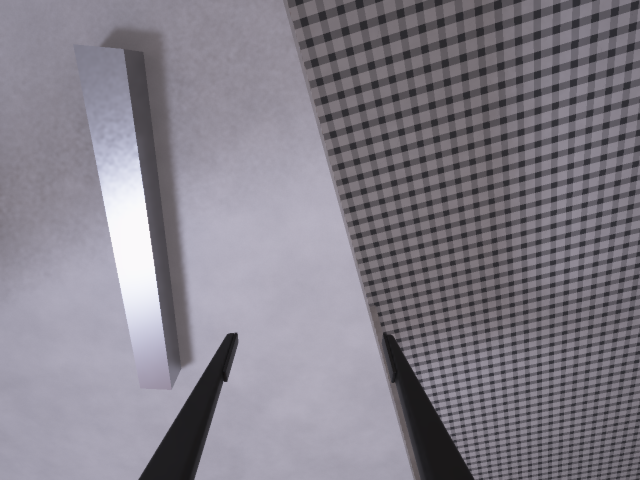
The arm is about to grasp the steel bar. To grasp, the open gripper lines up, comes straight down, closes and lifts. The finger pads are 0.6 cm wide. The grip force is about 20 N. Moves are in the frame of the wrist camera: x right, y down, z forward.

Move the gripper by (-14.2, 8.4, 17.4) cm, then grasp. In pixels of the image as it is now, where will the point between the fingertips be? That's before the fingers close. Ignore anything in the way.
(166, 374)

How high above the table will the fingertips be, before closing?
1.1 cm

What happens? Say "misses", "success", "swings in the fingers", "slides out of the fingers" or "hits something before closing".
swings in the fingers

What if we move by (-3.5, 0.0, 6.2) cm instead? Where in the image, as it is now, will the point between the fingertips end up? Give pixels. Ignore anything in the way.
(258, 309)

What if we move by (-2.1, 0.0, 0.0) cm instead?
(263, 337)

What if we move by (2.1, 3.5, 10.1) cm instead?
(342, 345)

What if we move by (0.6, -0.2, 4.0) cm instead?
(322, 314)
